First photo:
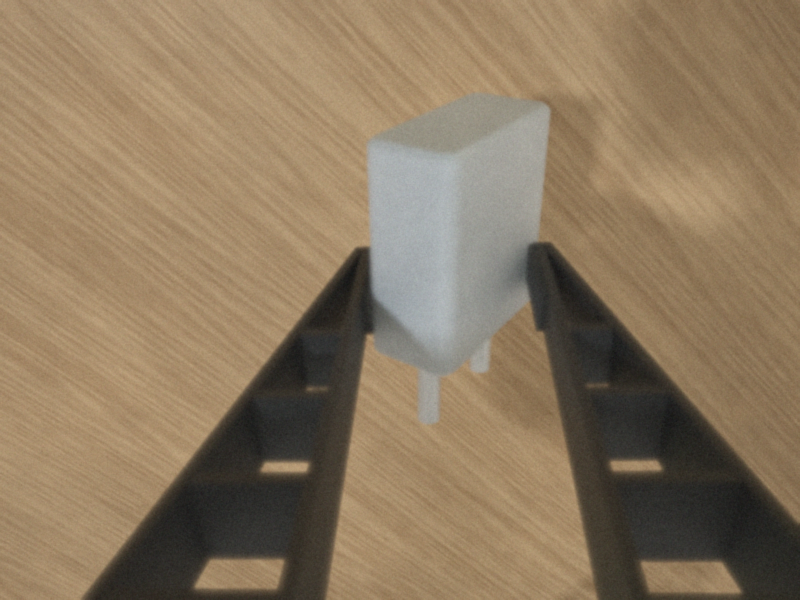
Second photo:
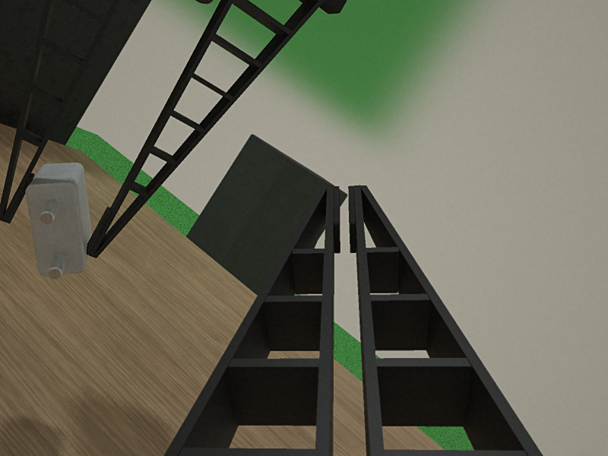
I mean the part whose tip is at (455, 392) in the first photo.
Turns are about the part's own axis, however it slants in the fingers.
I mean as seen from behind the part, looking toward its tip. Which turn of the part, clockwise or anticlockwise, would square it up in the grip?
anticlockwise
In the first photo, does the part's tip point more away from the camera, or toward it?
away
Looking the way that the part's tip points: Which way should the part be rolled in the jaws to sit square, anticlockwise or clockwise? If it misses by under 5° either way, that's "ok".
anticlockwise
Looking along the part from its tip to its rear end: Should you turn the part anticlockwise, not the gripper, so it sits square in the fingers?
no
